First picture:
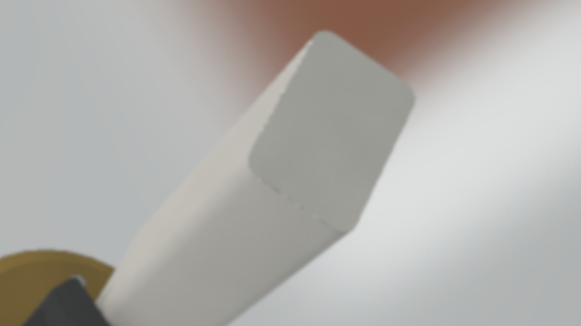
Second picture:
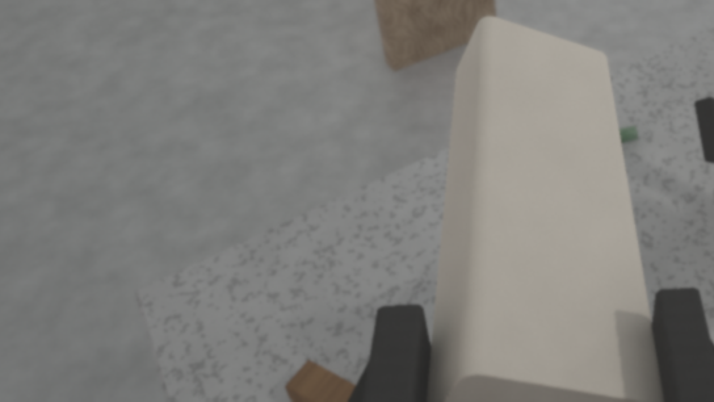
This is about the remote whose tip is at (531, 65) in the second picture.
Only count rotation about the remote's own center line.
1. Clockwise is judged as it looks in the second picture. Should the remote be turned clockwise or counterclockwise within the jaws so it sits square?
Counterclockwise
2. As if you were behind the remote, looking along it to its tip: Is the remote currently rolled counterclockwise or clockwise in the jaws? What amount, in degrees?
24° clockwise
